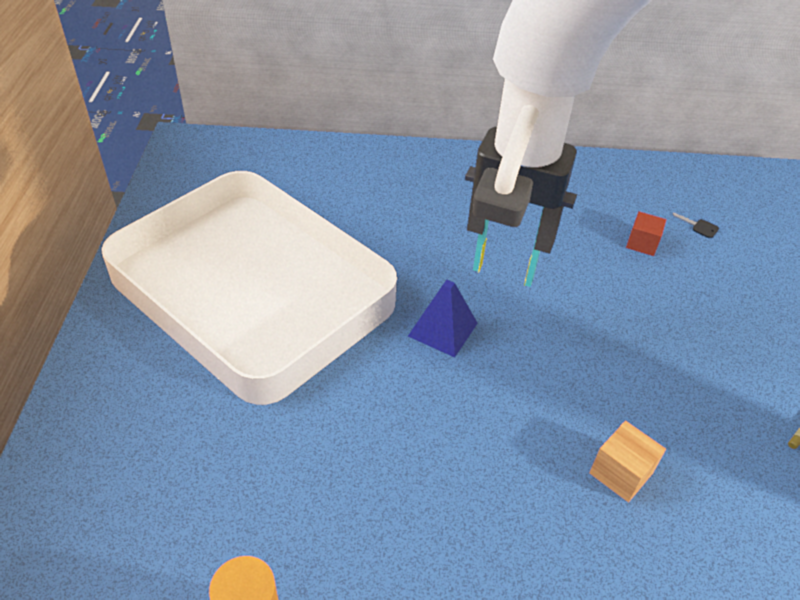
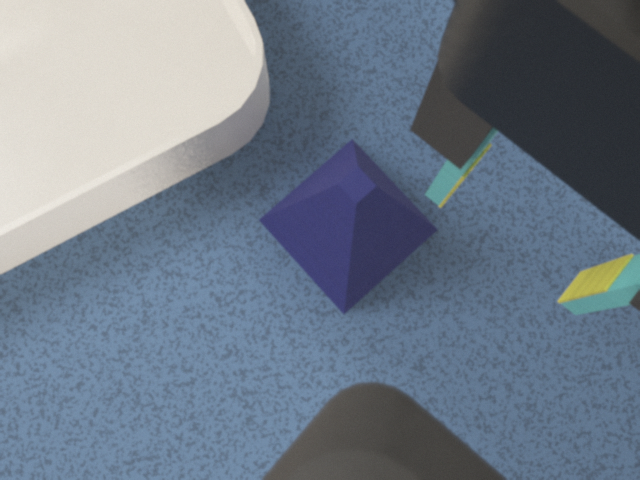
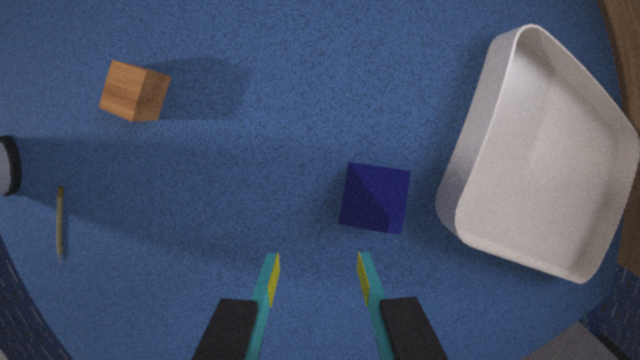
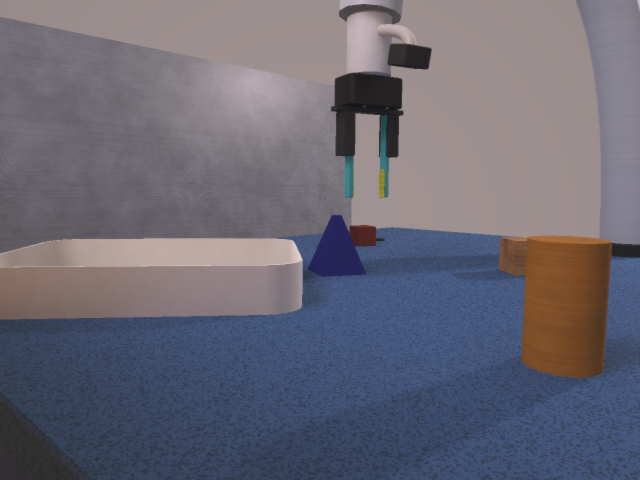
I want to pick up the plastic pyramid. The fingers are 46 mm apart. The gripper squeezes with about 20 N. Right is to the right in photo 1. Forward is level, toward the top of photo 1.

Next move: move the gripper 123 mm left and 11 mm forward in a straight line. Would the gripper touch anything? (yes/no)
no
